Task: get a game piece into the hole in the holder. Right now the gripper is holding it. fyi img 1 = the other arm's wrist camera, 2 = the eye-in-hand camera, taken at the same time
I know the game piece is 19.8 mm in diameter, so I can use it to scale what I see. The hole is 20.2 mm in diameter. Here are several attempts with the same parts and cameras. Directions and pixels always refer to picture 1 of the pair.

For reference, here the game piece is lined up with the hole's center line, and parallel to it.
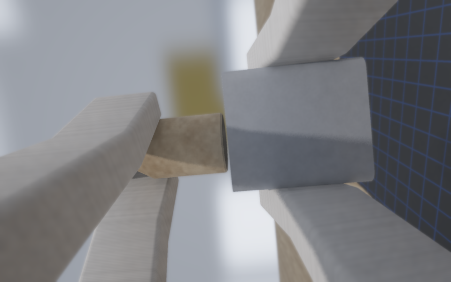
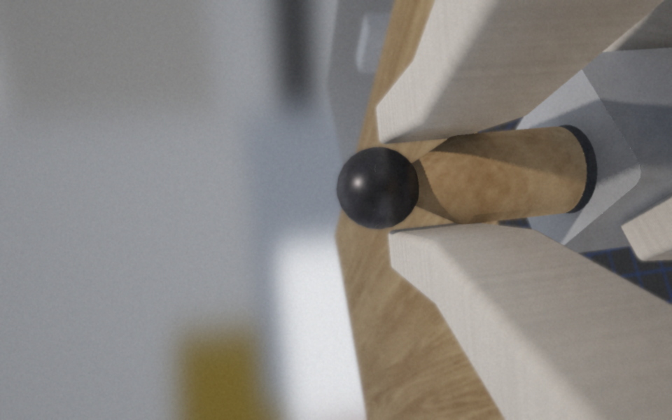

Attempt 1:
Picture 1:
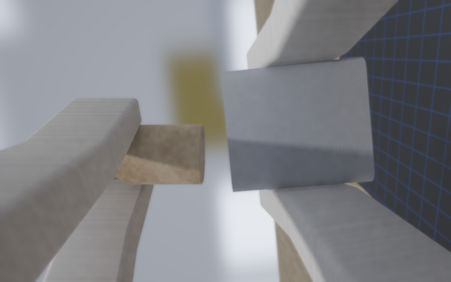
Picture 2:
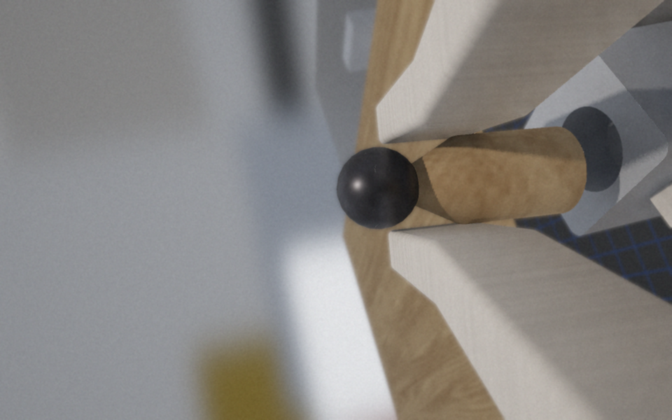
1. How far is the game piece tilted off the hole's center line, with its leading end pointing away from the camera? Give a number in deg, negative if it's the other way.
4

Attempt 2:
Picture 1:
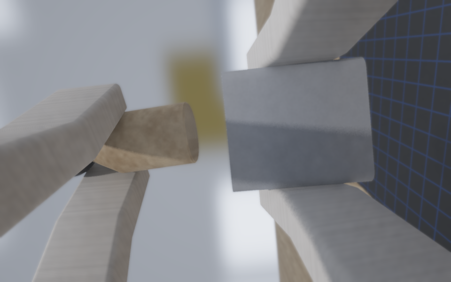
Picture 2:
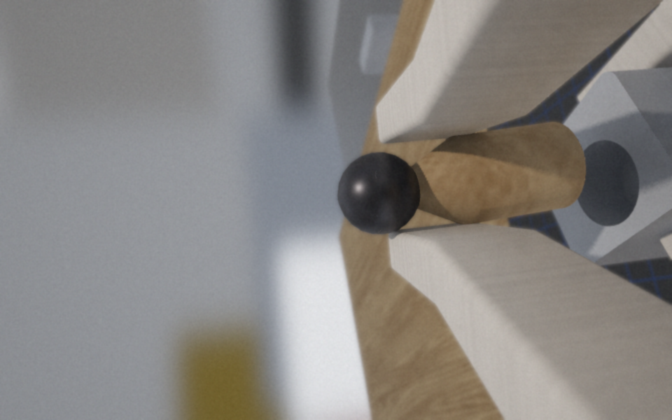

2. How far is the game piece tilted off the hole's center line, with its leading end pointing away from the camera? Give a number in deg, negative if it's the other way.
-1

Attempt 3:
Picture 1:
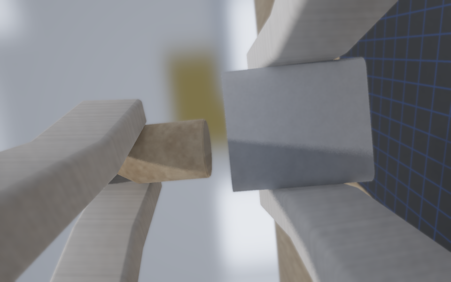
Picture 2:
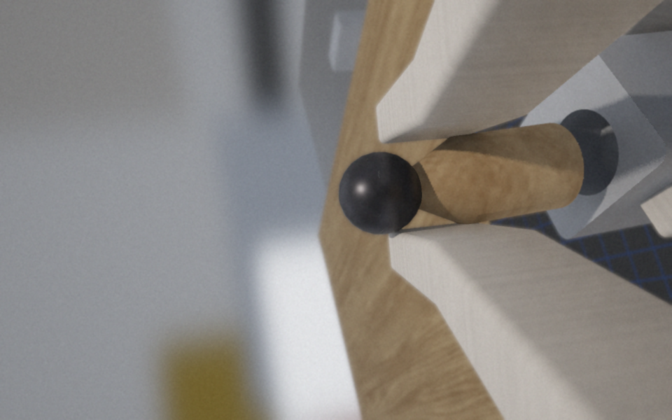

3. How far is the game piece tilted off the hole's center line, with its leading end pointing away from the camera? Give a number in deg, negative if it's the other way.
0
